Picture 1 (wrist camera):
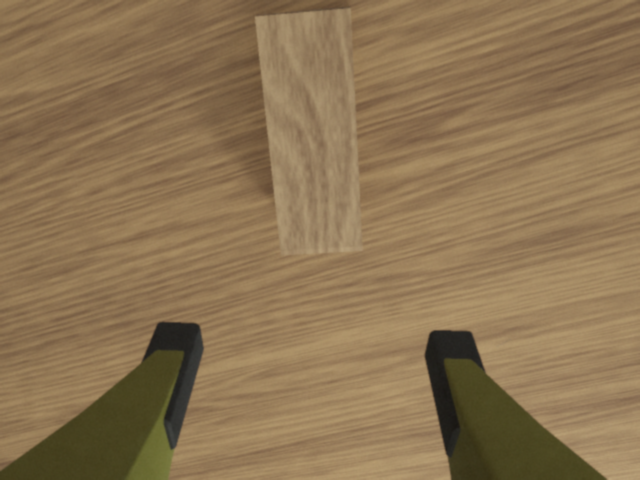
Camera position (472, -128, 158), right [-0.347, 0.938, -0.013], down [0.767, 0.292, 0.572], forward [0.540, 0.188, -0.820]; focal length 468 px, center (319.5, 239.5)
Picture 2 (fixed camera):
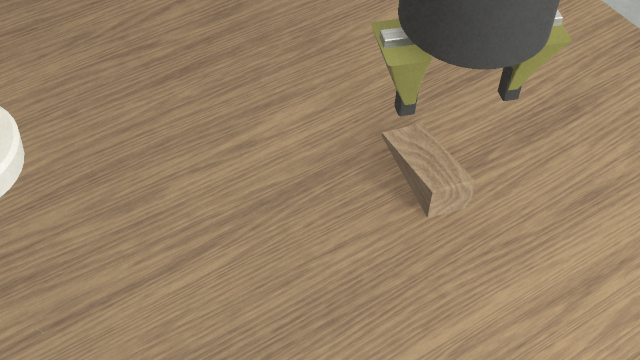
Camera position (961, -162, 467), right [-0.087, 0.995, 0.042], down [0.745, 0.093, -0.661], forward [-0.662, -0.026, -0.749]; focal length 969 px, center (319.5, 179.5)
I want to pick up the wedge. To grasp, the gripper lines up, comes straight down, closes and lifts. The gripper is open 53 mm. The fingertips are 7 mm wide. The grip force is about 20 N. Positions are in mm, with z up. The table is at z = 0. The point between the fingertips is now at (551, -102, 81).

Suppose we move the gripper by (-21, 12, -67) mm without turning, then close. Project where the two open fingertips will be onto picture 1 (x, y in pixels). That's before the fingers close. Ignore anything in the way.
(295, 157) and (452, 162)

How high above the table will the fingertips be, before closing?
14 mm

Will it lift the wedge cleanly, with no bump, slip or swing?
No

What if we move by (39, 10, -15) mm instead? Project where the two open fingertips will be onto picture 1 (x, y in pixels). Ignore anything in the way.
(219, 391) and (389, 396)

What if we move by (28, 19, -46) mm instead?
(267, 307) and (416, 311)

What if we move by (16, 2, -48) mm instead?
(228, 263) and (385, 268)

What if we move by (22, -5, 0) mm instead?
(164, 388) and (367, 394)

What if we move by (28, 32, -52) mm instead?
(301, 303) and (443, 307)
